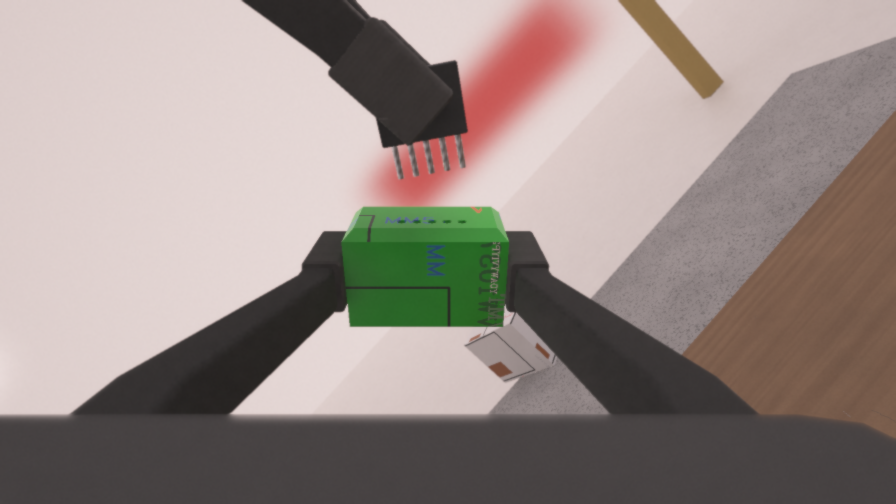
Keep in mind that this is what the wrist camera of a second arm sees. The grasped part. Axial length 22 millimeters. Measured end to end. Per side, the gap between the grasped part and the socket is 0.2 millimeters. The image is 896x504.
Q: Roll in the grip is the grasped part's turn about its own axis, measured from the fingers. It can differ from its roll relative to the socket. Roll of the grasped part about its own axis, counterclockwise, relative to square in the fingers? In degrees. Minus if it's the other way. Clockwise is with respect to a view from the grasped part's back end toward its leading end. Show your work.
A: Across its leading end, its midline runs from (398, 179) to (465, 166)
Square in the fingers, that would run from (398, 179) to (466, 166)
So it's rolled about 0°
Answer: 0
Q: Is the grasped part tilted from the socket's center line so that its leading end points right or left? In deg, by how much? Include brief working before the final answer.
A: Leading end at (432, 173)
10 mm back along its center line: (423, 127)
If it were straight, that would be at (431, 127)
The difference has a component of 8.4 px left
At about 4.67 px/mm, that's 8.4 / 4.67 = 1.8 mm
Its back end leans asin(1.8 / 10) = 10° that way, so its leading end points right
Answer: 10° right
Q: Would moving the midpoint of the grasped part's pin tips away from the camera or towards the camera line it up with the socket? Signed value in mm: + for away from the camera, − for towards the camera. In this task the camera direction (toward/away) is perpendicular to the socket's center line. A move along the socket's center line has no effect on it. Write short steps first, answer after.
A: Leading end at (432, 173), socket at (432, 221)
Gap along the axis ≈ 11.5 mm
Pushed straight in, it lands at (432, 221)
Its miss has a component of 0.3 px away from the camera
Scale that way ≈ 1.54 px/mm
Offset = 0.3 / 1.54 = 0.2 mm
Answer: -0.2
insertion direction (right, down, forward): [0.00, 0.91, 0.42]
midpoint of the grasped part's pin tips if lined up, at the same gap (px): (431, 173)
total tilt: 10°
